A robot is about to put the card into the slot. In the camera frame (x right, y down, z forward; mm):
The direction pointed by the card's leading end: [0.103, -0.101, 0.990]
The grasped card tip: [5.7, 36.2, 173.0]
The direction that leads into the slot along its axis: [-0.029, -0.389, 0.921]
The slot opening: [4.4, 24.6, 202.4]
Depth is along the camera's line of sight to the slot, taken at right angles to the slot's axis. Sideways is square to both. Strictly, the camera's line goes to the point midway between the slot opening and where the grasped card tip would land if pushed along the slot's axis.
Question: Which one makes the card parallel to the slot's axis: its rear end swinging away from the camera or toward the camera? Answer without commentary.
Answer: Away
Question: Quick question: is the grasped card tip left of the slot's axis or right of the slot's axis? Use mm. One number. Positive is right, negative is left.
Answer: 0
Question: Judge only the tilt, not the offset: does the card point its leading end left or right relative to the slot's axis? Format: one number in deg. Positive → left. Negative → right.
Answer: -5.9
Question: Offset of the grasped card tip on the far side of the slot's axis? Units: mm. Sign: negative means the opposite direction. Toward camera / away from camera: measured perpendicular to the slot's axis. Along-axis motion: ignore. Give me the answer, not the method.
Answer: -1
